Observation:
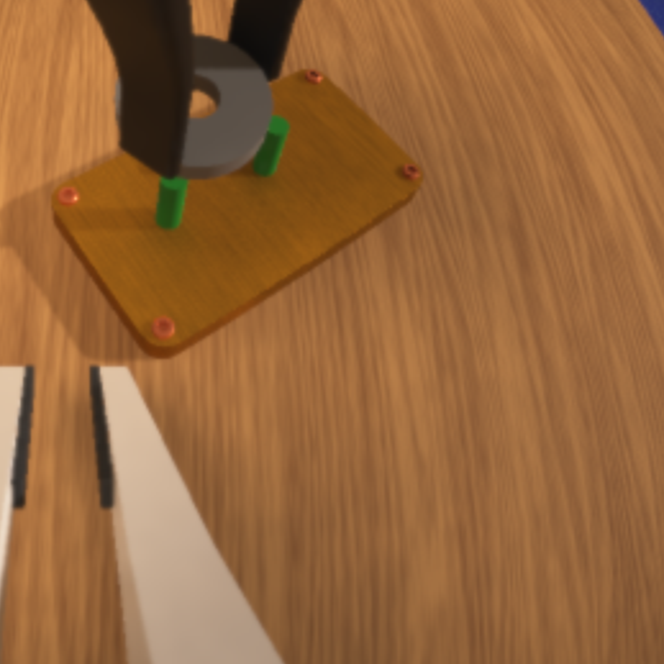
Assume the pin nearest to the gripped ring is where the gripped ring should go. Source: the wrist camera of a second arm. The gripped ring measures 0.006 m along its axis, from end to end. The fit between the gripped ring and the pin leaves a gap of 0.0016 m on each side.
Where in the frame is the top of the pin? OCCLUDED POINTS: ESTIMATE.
(174, 177)

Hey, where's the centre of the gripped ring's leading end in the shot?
(191, 111)

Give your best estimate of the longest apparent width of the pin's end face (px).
28 px

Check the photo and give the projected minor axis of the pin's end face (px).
22 px

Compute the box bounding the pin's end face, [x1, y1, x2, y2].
[160, 166, 188, 189]

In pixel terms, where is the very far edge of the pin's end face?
(176, 166)

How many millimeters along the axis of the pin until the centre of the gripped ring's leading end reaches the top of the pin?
35.6 mm

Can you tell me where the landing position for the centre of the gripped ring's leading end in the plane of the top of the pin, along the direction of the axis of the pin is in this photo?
(176, 208)

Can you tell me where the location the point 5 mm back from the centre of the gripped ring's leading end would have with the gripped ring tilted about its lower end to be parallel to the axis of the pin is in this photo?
(194, 94)

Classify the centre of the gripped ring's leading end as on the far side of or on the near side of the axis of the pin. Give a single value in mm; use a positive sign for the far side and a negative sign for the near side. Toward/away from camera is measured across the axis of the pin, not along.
-9.4

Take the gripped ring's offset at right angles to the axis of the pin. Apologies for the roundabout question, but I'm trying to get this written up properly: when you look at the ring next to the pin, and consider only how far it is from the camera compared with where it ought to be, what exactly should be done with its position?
Move it farther from the camera

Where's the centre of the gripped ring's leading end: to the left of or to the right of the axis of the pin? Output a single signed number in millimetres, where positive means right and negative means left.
1.7

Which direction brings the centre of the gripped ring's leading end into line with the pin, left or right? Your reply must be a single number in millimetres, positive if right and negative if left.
-1.7

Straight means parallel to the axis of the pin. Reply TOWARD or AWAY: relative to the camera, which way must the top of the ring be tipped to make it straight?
AWAY

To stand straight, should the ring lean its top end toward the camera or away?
away
